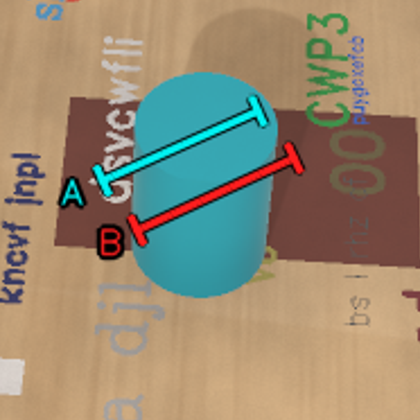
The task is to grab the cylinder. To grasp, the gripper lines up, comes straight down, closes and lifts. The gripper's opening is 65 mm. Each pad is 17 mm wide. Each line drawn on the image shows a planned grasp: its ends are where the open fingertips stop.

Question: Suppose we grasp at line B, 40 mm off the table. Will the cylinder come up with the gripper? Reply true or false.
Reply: true
